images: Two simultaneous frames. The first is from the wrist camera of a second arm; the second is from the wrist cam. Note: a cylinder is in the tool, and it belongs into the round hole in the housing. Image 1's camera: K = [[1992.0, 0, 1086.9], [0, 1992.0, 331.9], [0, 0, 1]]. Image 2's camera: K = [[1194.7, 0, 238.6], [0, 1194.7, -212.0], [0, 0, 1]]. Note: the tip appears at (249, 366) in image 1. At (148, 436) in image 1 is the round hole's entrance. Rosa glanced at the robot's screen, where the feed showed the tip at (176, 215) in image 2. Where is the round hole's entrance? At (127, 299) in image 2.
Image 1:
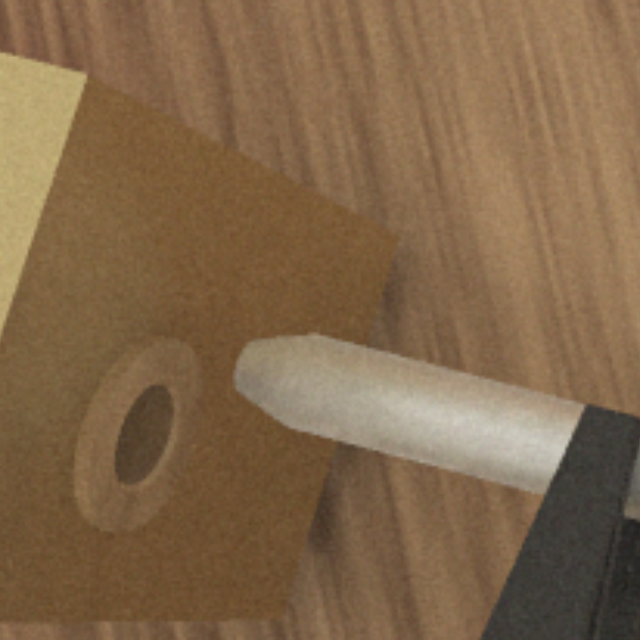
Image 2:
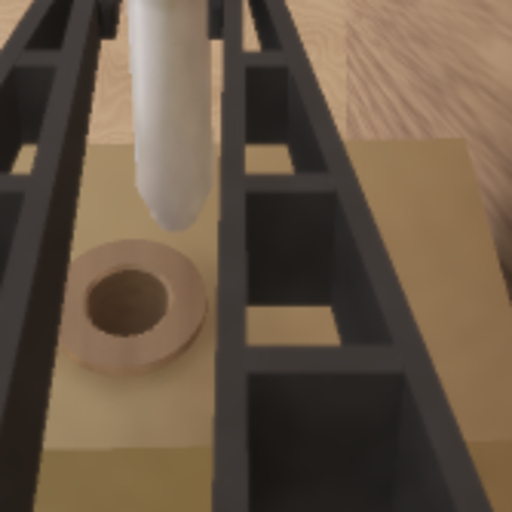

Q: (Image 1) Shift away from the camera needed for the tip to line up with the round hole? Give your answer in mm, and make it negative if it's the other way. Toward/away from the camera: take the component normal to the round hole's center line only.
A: -6.0
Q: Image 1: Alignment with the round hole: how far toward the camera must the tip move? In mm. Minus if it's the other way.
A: 6.0
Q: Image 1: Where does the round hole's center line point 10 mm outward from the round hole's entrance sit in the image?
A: (241, 460)
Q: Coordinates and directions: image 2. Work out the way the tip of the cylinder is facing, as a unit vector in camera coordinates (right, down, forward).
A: [0.00, 0.90, 0.43]
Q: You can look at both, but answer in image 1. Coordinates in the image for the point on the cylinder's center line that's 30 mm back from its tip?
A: (520, 437)
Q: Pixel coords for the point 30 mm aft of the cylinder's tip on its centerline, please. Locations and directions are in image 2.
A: (169, 34)
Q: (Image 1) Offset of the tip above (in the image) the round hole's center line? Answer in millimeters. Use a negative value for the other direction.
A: 9.5
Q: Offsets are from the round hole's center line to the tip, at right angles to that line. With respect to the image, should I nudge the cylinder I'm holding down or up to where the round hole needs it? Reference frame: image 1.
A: down
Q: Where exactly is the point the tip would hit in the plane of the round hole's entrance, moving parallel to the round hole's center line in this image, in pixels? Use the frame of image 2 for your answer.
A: (177, 242)
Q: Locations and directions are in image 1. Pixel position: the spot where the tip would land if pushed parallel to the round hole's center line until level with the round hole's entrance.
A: (204, 355)
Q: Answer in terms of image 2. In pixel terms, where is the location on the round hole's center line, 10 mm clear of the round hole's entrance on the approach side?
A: (124, 242)
